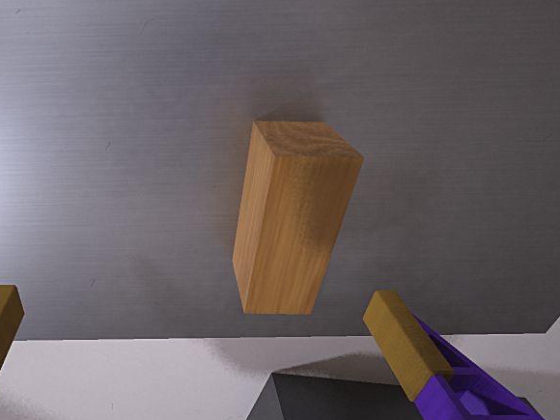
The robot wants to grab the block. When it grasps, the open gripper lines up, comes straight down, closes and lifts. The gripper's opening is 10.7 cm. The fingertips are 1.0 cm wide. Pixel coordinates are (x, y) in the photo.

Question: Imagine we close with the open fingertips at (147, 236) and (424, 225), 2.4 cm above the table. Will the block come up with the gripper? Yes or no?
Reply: Yes
